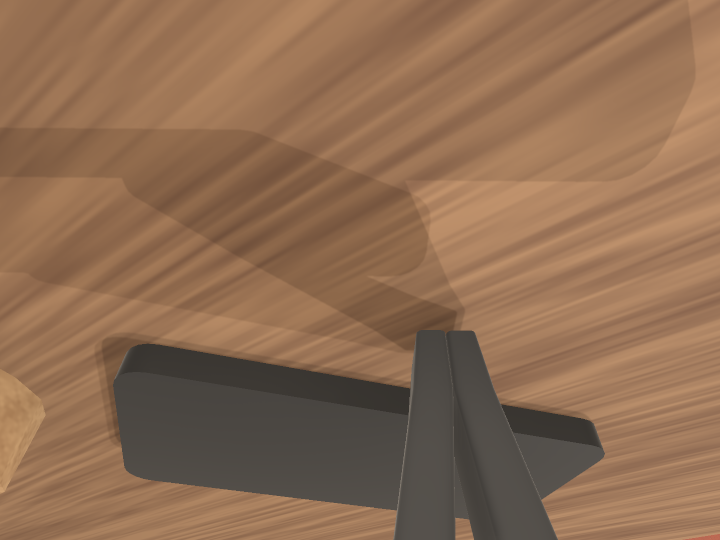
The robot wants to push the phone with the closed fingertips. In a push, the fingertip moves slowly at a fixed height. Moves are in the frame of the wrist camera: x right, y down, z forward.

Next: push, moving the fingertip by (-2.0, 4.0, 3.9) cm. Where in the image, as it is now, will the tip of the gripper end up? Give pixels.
(366, 443)

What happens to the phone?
It slides along with almost no turn.
